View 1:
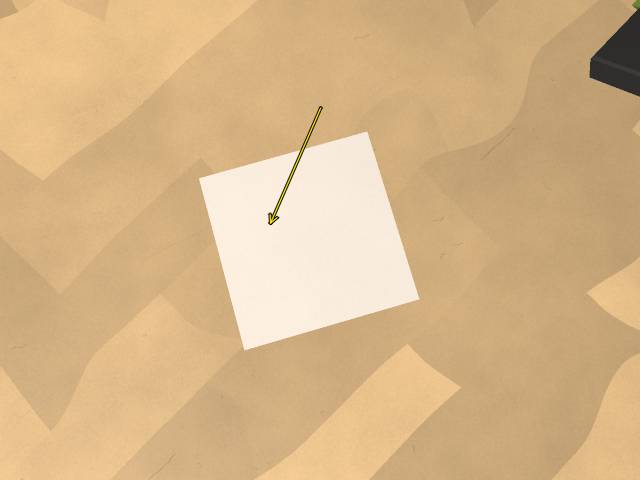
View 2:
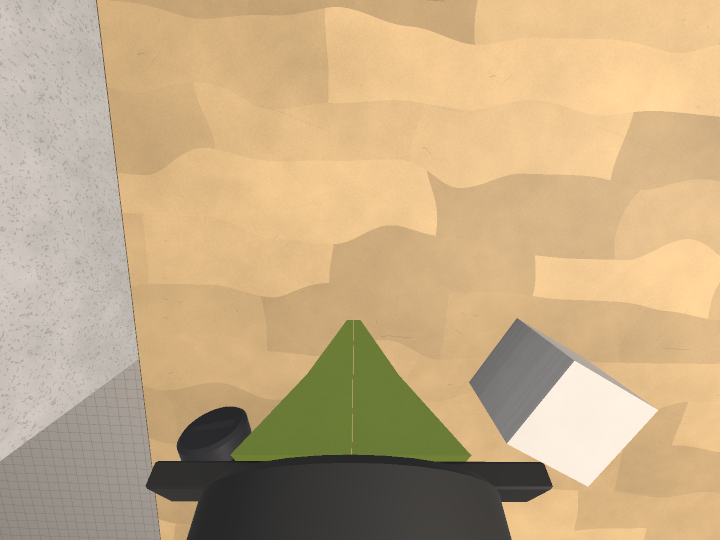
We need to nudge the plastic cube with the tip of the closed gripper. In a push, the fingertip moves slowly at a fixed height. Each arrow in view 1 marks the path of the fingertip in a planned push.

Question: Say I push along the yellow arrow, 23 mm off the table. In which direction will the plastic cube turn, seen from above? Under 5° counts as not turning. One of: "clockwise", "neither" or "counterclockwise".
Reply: counterclockwise
